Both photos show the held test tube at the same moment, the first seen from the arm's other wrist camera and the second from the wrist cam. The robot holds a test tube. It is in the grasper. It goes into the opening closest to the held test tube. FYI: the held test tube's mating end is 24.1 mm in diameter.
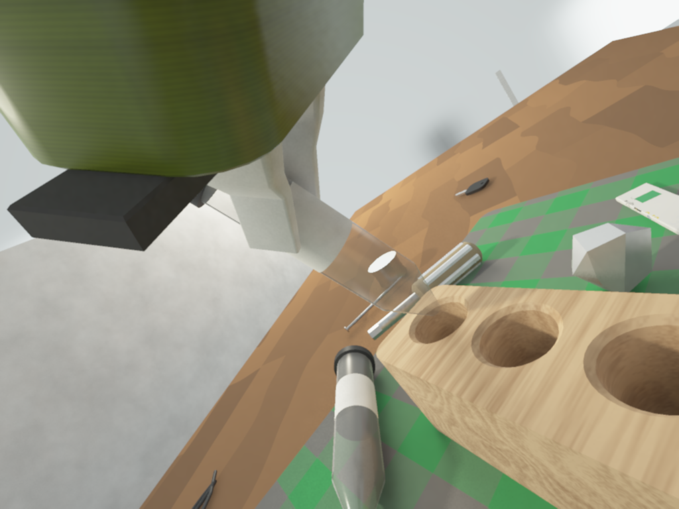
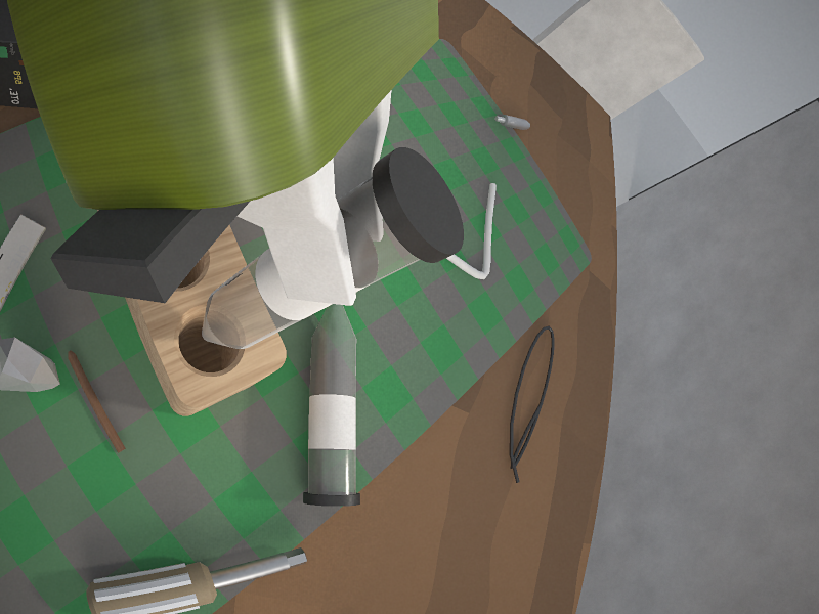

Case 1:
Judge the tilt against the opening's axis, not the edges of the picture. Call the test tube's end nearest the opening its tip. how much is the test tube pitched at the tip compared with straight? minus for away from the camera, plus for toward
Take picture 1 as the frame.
-6°
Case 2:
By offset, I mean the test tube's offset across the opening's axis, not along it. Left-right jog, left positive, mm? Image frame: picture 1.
2 mm
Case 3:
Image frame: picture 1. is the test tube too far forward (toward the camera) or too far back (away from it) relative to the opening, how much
too far forward, 1 mm
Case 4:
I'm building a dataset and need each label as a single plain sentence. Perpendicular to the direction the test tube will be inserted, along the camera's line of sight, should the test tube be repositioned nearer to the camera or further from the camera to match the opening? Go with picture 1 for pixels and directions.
It should be repositioned further from the camera.
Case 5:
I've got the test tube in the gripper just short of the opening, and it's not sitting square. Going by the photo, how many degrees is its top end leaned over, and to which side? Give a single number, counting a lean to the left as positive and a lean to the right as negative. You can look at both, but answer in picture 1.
19°
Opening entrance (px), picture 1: (437,318)
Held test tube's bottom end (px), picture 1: (435,309)
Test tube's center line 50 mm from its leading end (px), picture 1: (342,250)
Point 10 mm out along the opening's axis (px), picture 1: (425,302)
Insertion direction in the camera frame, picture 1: [0.60, 0.77, 0.21]
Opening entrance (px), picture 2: (210,339)
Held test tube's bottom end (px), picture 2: (208,334)
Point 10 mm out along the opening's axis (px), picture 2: (213,333)
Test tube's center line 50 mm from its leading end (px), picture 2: (280,287)
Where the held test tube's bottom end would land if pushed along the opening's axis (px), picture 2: (206,337)
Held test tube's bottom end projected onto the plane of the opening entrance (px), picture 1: (441,317)
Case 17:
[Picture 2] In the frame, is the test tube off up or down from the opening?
up
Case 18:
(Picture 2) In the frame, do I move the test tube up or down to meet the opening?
down
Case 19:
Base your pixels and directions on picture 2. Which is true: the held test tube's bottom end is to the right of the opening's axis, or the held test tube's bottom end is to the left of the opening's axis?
Left
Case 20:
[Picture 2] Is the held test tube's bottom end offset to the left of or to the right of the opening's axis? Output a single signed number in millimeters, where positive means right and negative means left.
-2
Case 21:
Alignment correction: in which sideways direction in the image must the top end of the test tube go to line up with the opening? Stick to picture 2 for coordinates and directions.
Left
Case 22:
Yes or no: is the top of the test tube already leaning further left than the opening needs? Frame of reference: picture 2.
no
